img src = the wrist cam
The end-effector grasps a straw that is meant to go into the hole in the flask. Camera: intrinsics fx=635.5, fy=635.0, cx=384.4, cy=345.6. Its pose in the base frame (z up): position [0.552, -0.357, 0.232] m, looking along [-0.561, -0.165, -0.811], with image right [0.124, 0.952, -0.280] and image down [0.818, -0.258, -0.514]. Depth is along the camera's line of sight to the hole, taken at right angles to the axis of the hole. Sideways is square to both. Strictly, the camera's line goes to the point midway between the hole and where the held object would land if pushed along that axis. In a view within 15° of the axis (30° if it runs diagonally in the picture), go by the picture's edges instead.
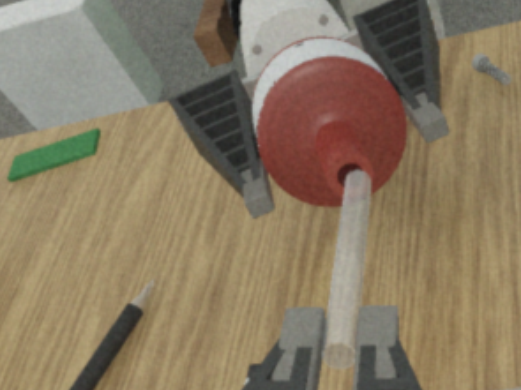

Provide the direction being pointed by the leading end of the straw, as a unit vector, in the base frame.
[-0.96, 0.07, -0.27]
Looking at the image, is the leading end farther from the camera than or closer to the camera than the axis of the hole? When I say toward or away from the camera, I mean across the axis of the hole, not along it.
closer
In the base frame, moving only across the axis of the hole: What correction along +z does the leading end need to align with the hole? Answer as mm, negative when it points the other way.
-5.3
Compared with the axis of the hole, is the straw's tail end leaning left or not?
yes
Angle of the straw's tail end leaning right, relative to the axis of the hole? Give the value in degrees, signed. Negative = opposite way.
-14
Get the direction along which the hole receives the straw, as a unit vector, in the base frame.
[-0.96, -0.17, -0.24]
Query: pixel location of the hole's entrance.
(350, 175)
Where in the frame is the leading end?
(358, 182)
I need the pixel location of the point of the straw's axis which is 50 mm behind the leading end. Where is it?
(348, 275)
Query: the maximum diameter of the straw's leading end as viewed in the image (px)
26 px
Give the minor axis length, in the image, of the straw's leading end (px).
23 px
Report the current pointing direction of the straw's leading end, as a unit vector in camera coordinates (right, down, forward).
[0.02, -0.67, 0.74]
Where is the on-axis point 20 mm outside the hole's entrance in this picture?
(361, 202)
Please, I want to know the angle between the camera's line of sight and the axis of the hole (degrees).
26°
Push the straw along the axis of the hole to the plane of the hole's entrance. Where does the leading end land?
(348, 159)
